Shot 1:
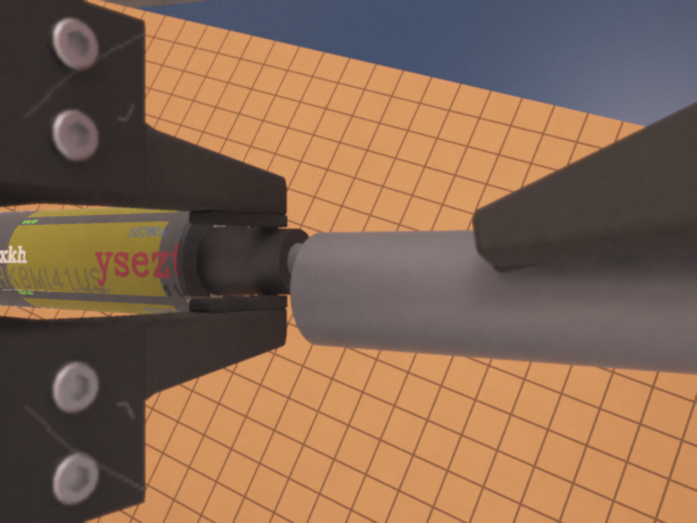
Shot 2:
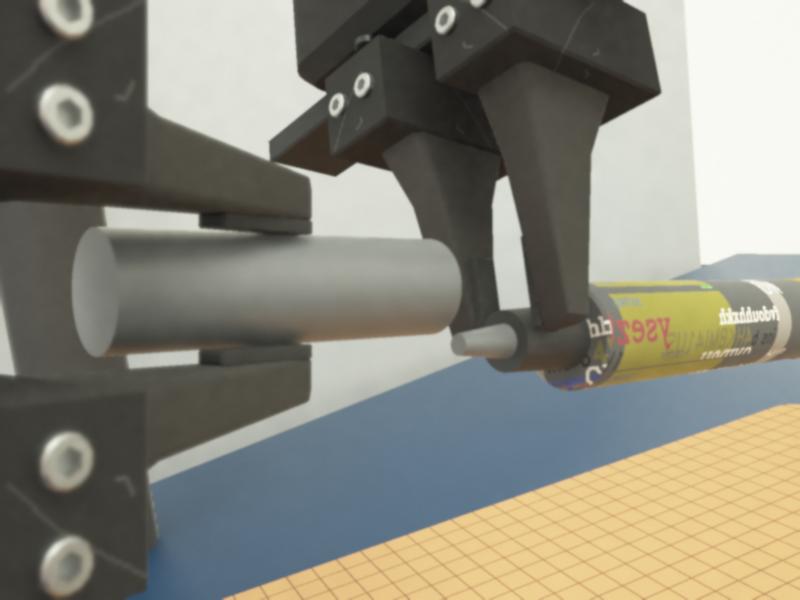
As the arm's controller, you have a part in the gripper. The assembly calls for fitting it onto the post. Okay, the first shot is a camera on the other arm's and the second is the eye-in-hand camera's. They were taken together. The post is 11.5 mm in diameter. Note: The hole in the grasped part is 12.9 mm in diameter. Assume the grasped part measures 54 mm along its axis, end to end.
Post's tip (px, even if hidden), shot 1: [356, 262]
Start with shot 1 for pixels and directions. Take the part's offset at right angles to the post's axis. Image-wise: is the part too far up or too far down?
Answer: Too far down
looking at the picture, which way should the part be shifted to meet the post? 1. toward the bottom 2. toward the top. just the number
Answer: 2
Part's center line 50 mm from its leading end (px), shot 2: [124, 291]
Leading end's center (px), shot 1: [320, 288]
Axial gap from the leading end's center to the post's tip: 0 mm
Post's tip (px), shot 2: [458, 344]
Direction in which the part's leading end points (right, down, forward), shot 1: [-0.87, -0.01, 0.49]
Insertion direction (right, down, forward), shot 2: [0.76, -0.02, 0.65]
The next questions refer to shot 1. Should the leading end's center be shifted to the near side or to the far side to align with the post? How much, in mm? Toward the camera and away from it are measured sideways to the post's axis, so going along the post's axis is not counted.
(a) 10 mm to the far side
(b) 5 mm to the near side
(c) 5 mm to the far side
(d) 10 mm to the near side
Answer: a
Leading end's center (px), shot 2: [429, 286]
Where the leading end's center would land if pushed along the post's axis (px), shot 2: [430, 286]
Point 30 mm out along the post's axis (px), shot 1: [562, 264]
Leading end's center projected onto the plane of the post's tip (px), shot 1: [319, 288]
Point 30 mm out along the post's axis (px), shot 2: [294, 357]
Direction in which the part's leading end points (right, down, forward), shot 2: [0.76, -0.02, 0.65]
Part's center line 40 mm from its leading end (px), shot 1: [635, 298]
